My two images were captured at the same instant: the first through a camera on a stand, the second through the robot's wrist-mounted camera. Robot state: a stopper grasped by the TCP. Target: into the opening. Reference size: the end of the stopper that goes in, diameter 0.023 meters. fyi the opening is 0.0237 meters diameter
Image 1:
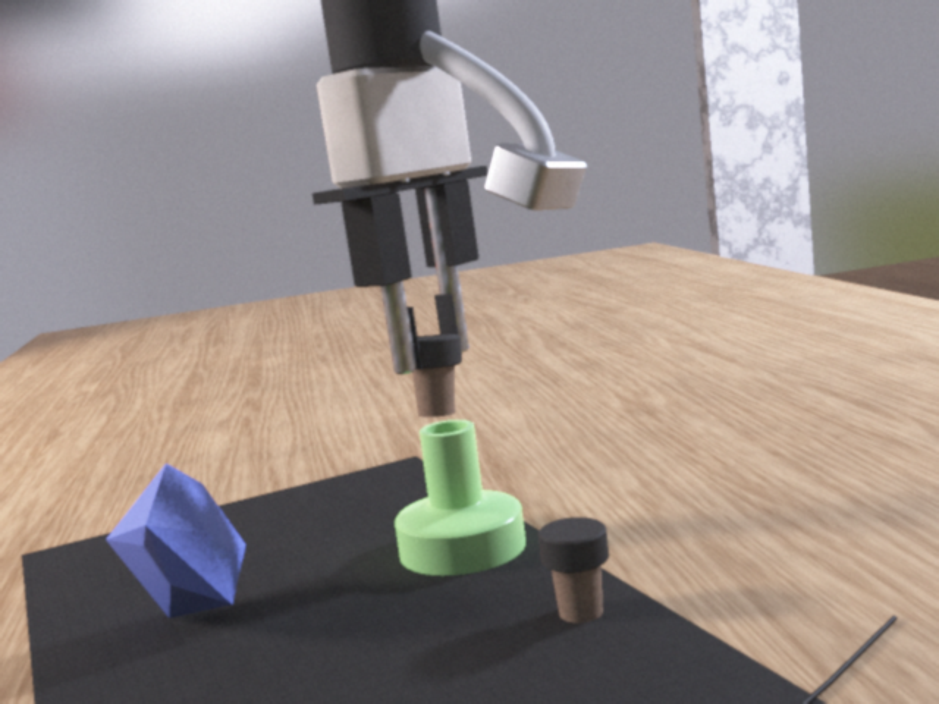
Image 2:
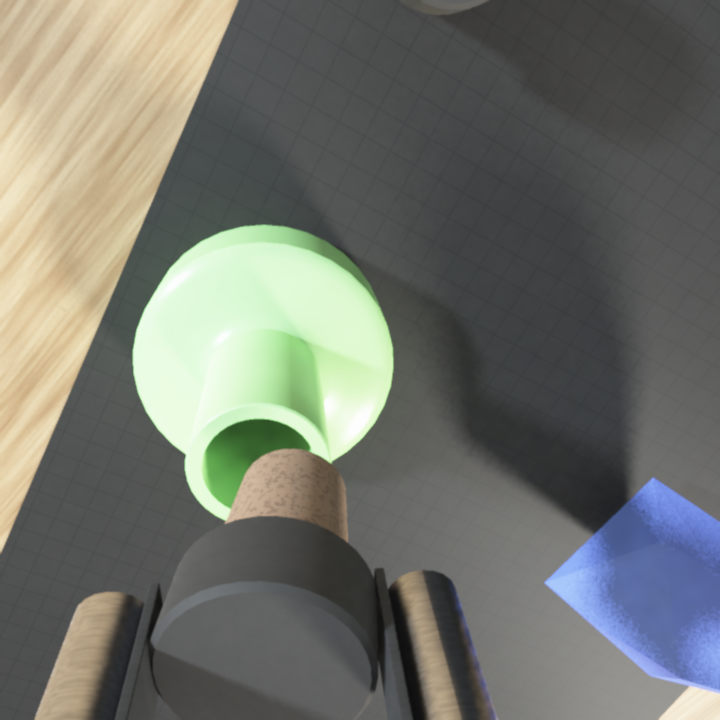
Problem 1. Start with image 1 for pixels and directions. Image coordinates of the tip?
(436, 414)

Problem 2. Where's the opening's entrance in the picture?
(446, 427)

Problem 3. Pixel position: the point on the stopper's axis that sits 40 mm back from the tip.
(431, 341)

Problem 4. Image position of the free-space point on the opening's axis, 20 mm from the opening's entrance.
(441, 392)

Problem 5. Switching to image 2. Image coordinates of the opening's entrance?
(259, 468)

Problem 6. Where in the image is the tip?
(293, 493)

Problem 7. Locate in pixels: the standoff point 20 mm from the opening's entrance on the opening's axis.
(255, 528)

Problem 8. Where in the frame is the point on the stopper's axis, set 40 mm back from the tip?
(264, 662)

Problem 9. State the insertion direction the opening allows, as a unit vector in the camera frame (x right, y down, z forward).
[-0.10, -0.39, 0.91]

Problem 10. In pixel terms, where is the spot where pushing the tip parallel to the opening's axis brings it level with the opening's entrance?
(293, 466)

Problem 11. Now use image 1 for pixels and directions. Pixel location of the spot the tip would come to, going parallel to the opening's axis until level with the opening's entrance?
(438, 431)

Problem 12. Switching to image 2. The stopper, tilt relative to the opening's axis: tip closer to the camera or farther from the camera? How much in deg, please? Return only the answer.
closer, 1°

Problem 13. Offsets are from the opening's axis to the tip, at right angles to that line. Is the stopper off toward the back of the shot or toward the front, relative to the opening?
Toward the front

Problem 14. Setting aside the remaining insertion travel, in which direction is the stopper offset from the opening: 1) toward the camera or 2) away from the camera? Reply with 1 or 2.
1

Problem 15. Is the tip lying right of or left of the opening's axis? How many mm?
right, 7.0 mm

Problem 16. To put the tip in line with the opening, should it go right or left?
left

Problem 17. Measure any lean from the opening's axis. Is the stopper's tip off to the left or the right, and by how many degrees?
The right, 6°

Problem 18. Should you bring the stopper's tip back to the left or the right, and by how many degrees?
The left, 6°

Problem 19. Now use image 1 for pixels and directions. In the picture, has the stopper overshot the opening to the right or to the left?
It has overshot to the left.
